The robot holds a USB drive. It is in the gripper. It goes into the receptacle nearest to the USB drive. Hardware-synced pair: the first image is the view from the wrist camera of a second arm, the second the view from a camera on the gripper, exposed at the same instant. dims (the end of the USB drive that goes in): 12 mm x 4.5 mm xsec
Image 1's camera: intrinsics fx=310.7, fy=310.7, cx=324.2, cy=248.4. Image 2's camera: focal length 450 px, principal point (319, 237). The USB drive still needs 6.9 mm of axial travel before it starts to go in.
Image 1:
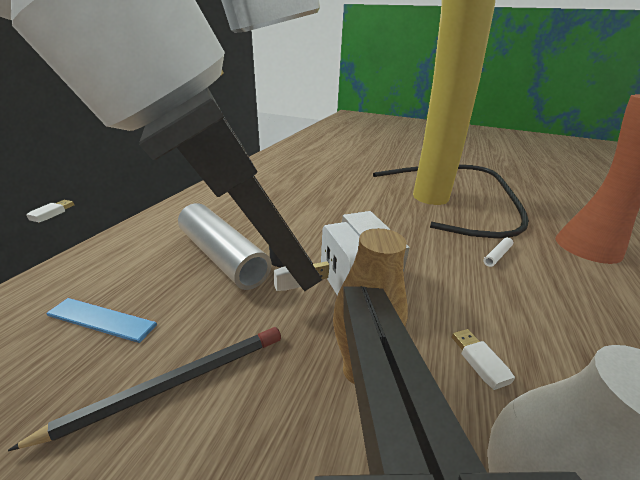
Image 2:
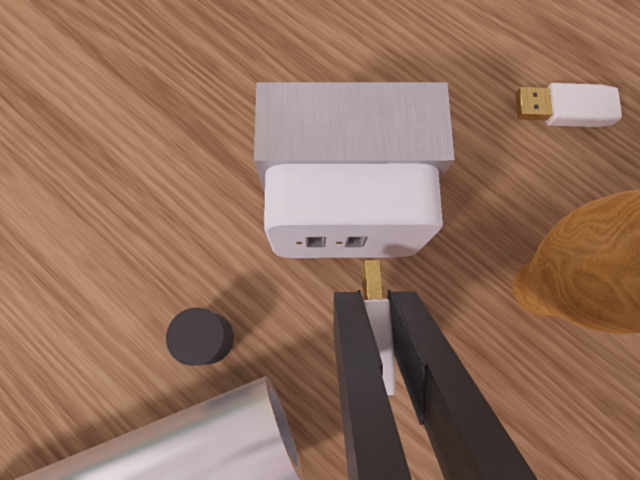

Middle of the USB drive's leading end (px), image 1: (327, 269)
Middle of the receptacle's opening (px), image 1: (334, 264)
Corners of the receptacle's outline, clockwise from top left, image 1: (333, 255), (336, 258), (335, 272), (332, 268)
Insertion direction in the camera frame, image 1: [0.93, -0.17, 0.32]
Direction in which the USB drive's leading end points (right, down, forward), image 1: [0.91, -0.17, 0.37]
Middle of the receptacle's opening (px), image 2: (355, 242)
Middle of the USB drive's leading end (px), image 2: (369, 264)
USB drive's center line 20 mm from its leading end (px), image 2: (375, 330)
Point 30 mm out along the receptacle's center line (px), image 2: (358, 340)
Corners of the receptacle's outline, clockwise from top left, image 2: (349, 237), (365, 236), (361, 246), (346, 246)
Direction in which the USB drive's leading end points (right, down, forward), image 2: [-0.05, -0.96, 0.28]
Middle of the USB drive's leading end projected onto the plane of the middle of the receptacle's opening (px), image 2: (369, 242)
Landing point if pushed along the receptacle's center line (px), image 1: (336, 267)

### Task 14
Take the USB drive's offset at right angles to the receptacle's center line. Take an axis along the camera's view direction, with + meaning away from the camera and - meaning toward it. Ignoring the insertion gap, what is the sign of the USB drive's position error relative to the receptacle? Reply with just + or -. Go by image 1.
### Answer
-

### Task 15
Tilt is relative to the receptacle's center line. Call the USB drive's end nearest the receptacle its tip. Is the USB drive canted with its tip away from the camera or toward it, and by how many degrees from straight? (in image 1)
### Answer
Tip away from the camera, 3°

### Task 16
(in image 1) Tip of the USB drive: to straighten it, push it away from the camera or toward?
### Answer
Toward

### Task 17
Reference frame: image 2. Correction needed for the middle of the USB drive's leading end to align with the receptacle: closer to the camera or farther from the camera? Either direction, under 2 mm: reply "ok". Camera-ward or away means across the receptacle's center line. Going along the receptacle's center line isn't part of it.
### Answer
ok
